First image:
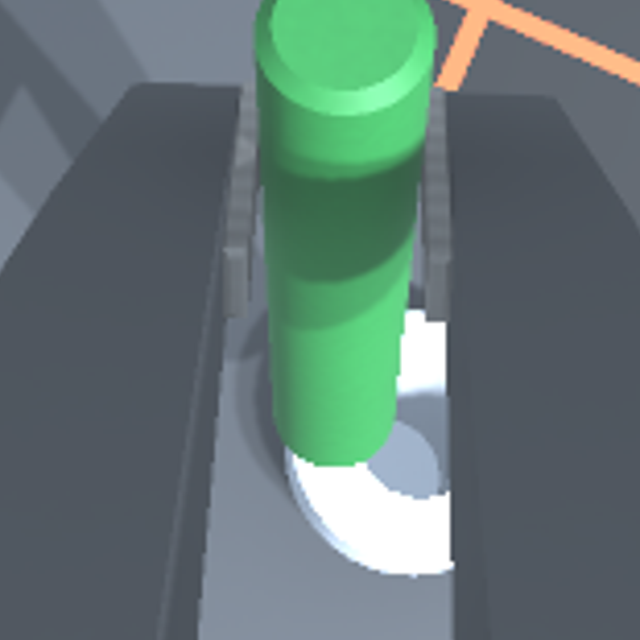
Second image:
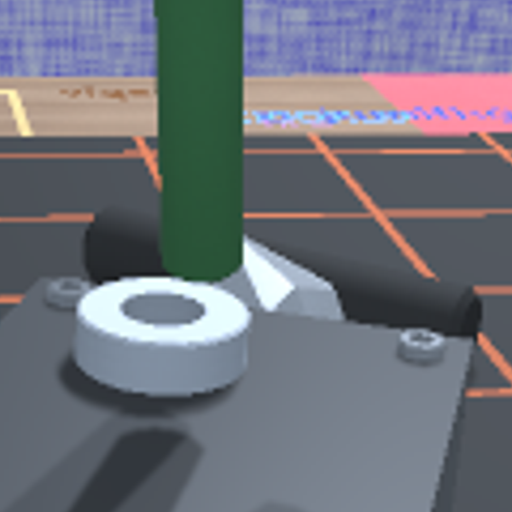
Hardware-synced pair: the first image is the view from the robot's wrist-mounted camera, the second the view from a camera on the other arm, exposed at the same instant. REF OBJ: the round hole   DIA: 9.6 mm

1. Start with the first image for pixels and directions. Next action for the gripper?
Tilt the held dowel's back end 6° right and 8° down in the image, pivoting on its lower end. Shift the held dowel 7 mm right. Then guide it straight in.
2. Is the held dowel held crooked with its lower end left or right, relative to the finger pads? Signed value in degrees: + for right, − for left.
0
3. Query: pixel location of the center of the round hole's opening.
(419, 434)
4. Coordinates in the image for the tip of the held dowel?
(334, 413)
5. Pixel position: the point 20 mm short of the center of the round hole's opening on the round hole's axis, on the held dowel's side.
(462, 384)
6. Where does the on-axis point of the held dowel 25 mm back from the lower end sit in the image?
(337, 283)
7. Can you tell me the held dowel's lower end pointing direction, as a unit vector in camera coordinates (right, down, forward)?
[0.00, 0.49, 0.87]
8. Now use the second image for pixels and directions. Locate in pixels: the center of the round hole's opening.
(163, 308)
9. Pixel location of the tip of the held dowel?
(202, 266)
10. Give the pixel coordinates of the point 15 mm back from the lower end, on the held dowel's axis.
(200, 140)
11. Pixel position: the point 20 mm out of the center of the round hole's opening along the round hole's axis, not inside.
(171, 137)
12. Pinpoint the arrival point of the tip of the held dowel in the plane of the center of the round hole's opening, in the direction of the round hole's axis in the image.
(198, 332)
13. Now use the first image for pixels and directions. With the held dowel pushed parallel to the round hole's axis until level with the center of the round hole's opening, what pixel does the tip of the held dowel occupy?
(323, 430)
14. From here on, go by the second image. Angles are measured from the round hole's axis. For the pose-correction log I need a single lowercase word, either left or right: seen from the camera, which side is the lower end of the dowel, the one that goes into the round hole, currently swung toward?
right
